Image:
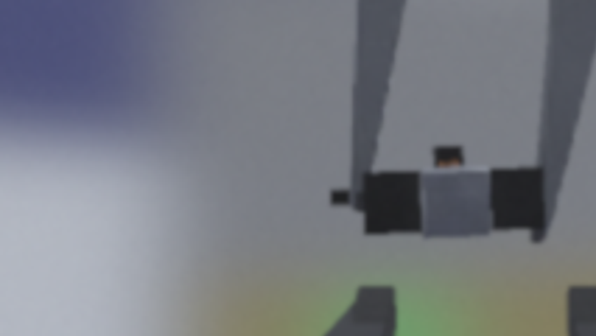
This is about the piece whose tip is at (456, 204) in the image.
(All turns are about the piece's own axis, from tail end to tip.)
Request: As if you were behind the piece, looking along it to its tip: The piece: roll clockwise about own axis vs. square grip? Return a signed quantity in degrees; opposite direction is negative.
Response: 12
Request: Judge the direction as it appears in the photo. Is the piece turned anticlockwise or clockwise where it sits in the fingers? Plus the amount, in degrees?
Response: Anticlockwise, 12°
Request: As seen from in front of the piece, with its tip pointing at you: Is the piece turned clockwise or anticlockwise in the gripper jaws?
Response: Anticlockwise
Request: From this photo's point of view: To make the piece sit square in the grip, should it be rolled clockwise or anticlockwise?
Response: Clockwise
